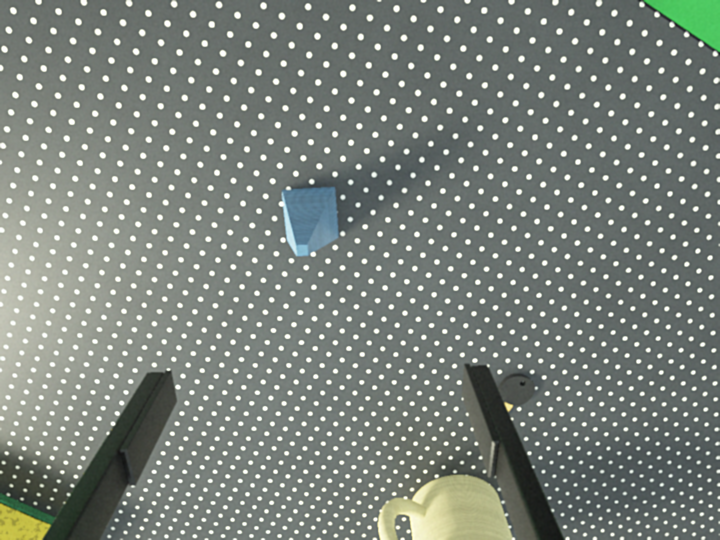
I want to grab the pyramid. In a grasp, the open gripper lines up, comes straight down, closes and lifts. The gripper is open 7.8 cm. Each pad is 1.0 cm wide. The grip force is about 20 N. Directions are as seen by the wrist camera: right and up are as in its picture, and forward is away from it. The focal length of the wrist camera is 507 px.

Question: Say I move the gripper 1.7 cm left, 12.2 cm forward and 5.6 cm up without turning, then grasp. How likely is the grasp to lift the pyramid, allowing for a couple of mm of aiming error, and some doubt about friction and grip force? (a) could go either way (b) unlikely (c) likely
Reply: c

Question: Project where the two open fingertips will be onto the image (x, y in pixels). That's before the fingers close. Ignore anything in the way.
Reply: (229, 221) and (381, 218)

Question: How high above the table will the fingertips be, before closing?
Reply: 2.7 cm
